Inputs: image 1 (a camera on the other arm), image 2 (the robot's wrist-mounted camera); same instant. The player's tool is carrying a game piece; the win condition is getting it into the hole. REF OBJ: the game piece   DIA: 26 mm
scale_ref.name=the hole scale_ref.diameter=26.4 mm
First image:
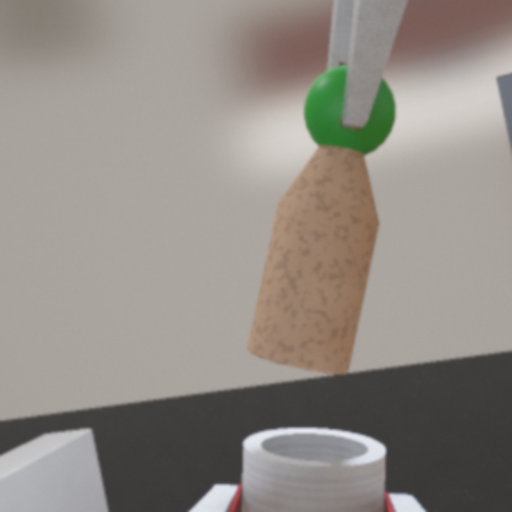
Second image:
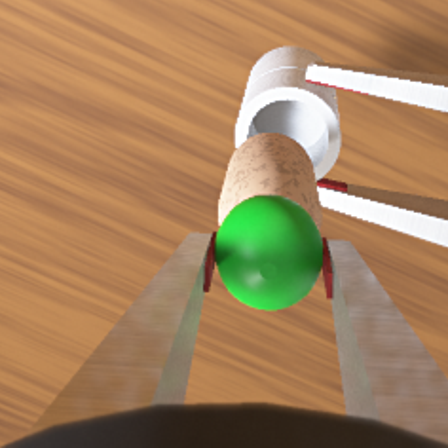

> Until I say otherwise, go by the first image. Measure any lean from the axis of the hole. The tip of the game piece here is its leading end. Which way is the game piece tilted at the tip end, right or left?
Left
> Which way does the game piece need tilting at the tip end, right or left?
Right
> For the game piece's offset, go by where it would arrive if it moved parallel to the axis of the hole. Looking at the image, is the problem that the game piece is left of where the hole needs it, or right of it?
It's left of it.
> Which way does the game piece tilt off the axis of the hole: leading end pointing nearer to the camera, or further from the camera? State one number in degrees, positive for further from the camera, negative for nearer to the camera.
1
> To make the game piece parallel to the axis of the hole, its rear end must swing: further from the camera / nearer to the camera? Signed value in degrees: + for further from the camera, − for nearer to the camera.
1
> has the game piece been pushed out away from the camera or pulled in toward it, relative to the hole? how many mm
pushed out away from the camera, 3.6 mm
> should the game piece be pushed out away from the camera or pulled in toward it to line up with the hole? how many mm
pulled in toward the camera, 3.6 mm
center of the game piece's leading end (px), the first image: (297, 360)
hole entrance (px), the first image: (314, 445)
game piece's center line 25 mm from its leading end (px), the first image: (318, 262)
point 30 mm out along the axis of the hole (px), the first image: (318, 322)
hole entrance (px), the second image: (287, 138)
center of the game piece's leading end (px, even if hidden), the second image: (270, 175)
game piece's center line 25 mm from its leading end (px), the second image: (270, 199)
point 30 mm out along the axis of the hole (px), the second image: (284, 177)
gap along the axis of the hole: 20.0 mm
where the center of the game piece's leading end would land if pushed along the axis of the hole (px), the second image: (274, 150)
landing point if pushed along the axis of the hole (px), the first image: (294, 441)
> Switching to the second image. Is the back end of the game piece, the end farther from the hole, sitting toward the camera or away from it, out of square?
Toward the camera
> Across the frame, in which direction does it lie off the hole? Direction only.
left
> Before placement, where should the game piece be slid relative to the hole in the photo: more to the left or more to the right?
It should be slid more to the right.
